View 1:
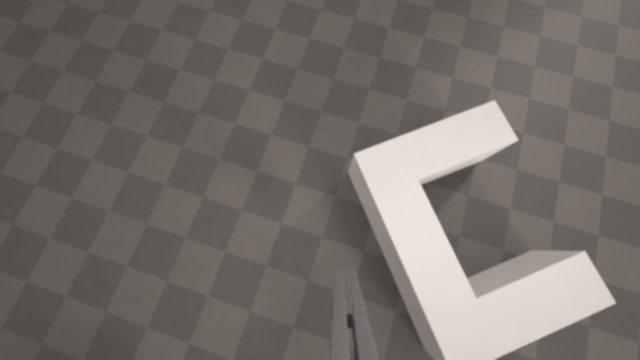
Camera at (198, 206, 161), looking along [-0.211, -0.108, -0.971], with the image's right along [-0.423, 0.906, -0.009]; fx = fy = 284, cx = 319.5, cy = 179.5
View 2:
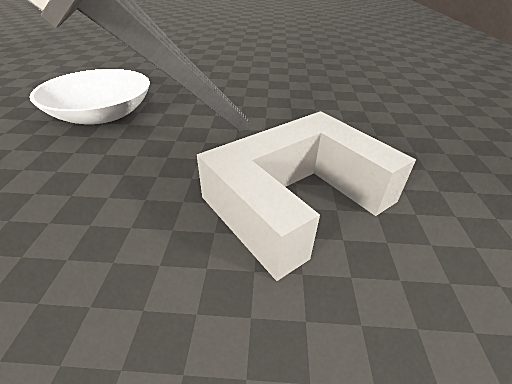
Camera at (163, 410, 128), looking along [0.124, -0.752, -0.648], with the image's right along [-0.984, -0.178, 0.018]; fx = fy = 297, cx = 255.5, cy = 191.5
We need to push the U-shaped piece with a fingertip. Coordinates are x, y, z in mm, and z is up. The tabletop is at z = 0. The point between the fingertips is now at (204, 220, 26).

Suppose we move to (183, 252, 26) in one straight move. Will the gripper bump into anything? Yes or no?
Yes

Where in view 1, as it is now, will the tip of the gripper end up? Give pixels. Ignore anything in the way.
(426, 263)

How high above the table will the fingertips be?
26 mm

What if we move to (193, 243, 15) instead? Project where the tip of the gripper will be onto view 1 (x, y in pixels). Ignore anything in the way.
(394, 272)
